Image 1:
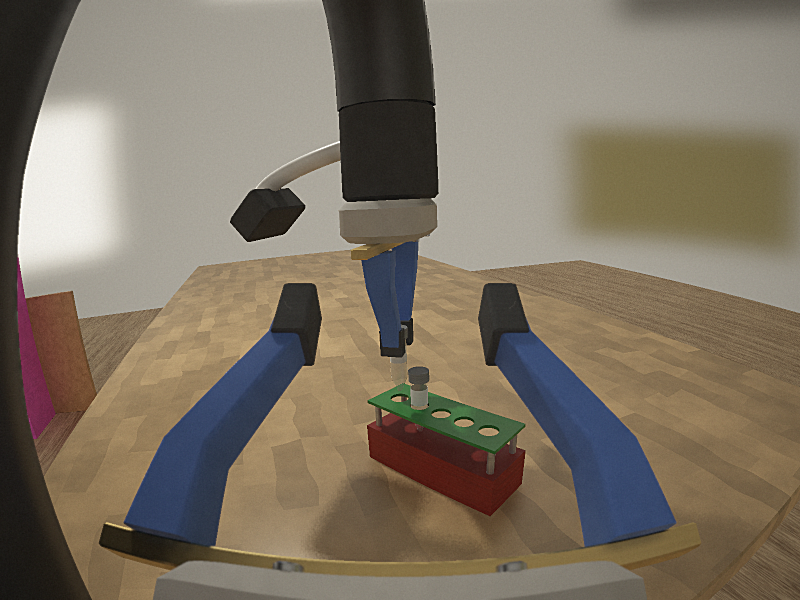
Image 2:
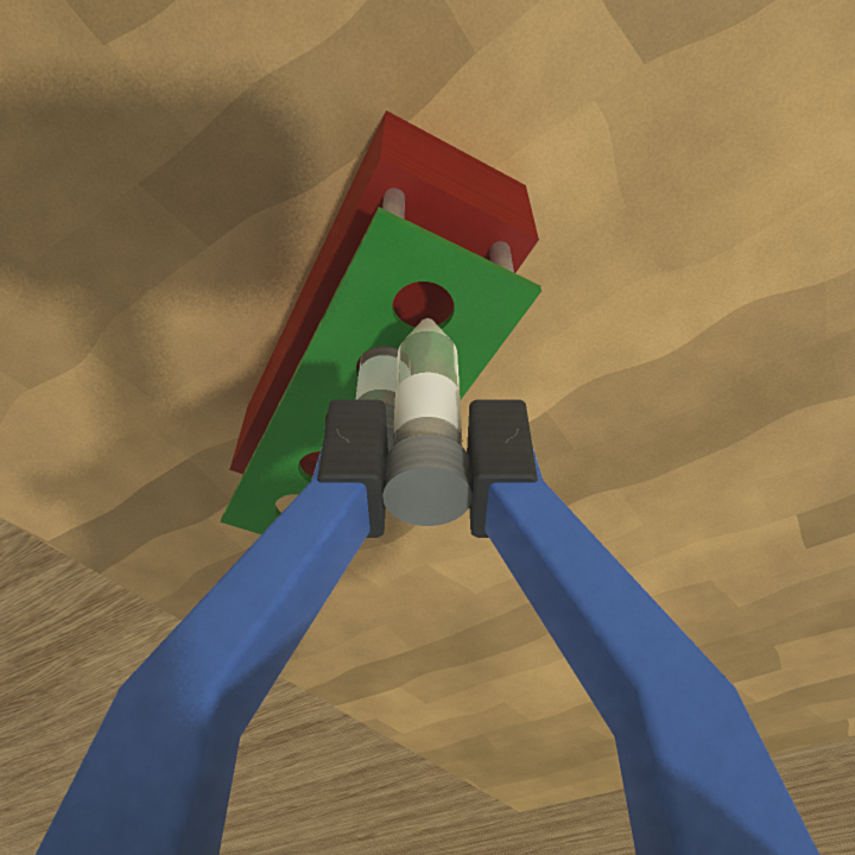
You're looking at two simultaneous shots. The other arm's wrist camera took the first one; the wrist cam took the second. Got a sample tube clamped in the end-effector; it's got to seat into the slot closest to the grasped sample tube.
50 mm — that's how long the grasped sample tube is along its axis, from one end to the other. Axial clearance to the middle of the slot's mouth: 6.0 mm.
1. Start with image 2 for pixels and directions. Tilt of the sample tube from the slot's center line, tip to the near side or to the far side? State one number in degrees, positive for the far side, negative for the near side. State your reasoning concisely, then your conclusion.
If it were straight, the sample tube would be seen about 35° from end-on
It's seen about 35° from end-on
Its tail end leans 35 - 35 = 0°
Final answer: 0
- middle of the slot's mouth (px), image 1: [399, 397]
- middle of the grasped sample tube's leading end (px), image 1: [399, 390]
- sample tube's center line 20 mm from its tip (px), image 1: [398, 365]
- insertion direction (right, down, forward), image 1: [0.04, 0.97, 0.24]
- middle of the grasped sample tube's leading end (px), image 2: [427, 324]
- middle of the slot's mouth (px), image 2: [423, 308]
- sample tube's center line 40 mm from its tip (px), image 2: [427, 455]
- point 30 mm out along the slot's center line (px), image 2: [422, 395]
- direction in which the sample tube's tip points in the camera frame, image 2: [0.00, -0.69, 0.73]
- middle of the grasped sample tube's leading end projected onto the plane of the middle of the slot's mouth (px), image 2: [427, 308]
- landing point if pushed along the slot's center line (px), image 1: [400, 397]
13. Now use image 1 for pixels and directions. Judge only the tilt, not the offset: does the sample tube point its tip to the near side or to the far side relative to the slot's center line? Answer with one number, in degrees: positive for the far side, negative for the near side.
0
